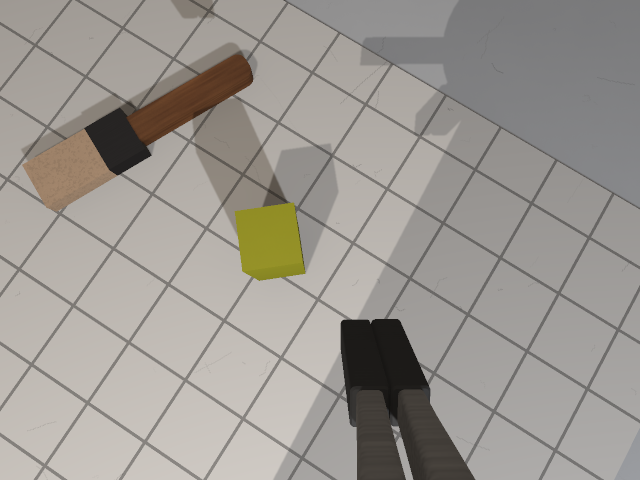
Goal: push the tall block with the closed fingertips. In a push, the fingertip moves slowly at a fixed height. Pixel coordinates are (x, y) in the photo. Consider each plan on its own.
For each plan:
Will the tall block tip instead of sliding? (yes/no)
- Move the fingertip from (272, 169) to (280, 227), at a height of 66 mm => yes
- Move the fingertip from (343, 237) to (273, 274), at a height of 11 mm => no
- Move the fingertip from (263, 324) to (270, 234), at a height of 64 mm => yes
